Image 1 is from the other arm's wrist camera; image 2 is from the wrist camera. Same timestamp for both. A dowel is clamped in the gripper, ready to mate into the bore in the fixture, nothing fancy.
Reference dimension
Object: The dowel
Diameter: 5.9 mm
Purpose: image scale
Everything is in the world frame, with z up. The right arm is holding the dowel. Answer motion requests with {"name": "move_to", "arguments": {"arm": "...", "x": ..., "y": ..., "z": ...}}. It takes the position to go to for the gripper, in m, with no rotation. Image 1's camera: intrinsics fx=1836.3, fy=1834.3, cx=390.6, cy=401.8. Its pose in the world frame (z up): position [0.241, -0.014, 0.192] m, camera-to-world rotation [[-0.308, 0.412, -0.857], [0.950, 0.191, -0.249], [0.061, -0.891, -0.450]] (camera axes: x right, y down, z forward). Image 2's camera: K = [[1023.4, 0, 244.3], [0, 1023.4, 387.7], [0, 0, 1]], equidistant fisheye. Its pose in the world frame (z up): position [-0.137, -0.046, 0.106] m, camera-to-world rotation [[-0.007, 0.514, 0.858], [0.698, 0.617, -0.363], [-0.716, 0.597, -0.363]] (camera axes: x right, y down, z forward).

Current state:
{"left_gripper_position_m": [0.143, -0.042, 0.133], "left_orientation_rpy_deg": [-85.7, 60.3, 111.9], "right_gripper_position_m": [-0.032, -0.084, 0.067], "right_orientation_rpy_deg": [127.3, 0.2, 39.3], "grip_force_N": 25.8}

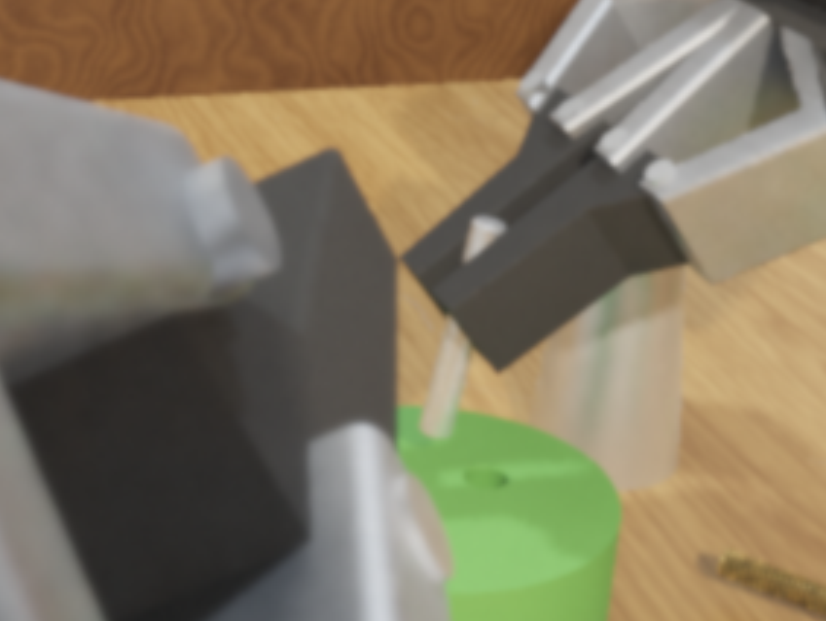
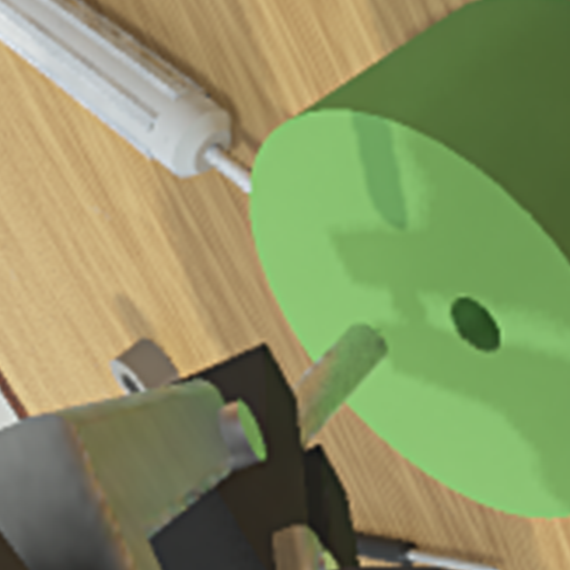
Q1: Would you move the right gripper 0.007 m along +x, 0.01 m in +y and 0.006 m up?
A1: {"name": "move_to", "arguments": {"arm": "right", "x": -0.025, "y": -0.074, "z": 0.073}}
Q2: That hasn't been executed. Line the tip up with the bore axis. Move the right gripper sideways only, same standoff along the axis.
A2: {"name": "move_to", "arguments": {"arm": "right", "x": -0.036, "y": -0.075, "z": 0.067}}
